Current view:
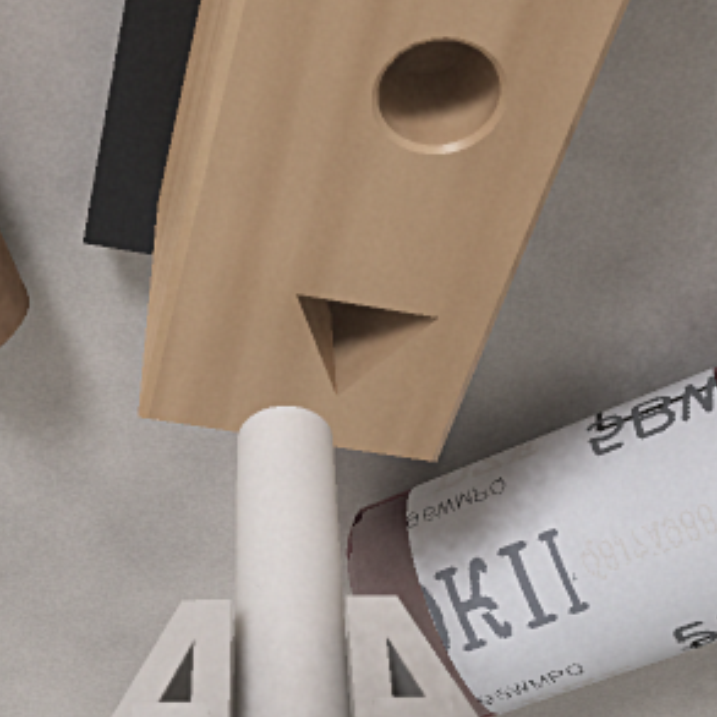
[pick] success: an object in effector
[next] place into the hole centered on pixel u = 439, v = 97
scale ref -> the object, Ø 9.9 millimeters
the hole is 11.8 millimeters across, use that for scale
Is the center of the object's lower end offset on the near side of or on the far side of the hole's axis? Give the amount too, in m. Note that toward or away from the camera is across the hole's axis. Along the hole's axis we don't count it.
far side, 0.0329 m

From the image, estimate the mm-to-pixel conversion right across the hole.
10.6

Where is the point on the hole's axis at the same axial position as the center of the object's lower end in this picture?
(452, 161)

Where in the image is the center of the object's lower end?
(285, 440)

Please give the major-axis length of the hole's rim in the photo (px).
124 px

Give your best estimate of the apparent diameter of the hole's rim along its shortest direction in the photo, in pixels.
104 px

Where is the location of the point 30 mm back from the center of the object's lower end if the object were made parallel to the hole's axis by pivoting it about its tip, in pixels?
(291, 691)

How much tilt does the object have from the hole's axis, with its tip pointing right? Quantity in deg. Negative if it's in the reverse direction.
0

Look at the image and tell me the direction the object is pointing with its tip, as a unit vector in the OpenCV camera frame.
[-0.01, -0.60, 0.80]

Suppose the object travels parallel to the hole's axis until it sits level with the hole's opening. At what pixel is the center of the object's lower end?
(283, 368)
